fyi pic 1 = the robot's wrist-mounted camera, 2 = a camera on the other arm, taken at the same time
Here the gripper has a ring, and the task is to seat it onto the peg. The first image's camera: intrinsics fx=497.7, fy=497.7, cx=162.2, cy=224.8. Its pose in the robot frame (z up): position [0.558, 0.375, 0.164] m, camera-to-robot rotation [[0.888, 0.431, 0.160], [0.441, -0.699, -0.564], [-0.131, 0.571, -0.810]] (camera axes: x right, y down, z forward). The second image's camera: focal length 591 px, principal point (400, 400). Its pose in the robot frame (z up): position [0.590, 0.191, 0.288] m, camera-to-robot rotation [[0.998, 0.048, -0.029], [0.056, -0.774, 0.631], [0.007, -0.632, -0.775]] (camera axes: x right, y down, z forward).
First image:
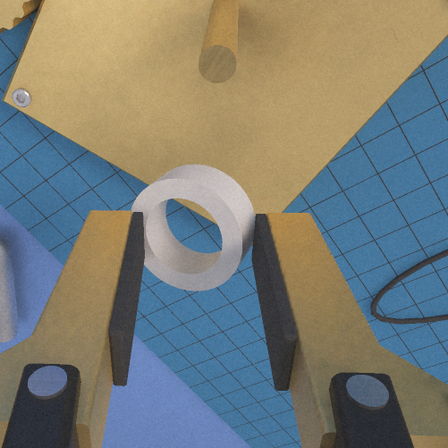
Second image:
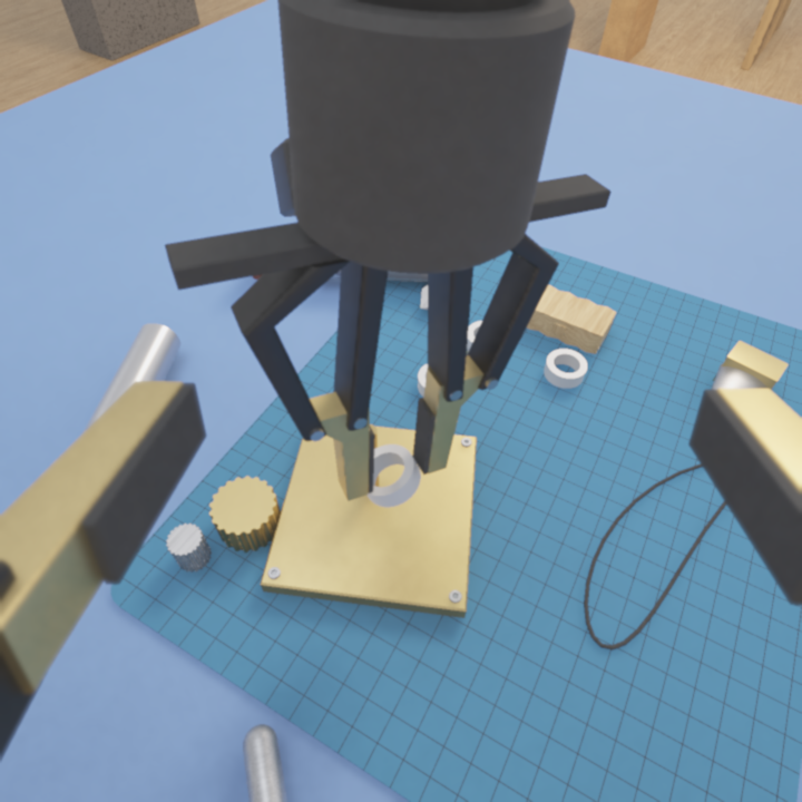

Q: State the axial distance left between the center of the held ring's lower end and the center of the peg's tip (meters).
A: 0.004

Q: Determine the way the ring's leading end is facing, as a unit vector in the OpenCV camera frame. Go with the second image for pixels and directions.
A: [0.33, 0.61, 0.72]

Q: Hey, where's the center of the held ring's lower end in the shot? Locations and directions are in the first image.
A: (200, 218)

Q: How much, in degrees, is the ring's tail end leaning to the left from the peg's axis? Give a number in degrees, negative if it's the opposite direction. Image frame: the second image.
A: 20

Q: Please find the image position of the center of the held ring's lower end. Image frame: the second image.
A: (393, 481)

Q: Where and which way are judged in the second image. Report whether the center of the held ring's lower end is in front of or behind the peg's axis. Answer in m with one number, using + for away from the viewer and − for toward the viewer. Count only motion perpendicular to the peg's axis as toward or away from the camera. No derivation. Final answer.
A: -0.030

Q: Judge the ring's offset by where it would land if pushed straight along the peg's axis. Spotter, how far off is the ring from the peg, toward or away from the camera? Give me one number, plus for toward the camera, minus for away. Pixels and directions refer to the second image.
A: +30 mm

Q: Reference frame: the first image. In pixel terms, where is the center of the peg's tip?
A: (217, 64)

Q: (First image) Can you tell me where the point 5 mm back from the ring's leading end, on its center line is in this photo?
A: (191, 228)

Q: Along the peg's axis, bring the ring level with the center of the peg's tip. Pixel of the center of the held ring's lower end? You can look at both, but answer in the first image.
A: (201, 207)

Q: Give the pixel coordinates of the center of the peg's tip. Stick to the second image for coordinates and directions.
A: (369, 430)

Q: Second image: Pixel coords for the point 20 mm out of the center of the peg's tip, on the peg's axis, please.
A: (367, 402)

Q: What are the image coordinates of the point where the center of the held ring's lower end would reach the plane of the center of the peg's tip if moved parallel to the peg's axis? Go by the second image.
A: (393, 486)

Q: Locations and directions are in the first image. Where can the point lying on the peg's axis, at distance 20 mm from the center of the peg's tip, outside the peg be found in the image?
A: (211, 105)
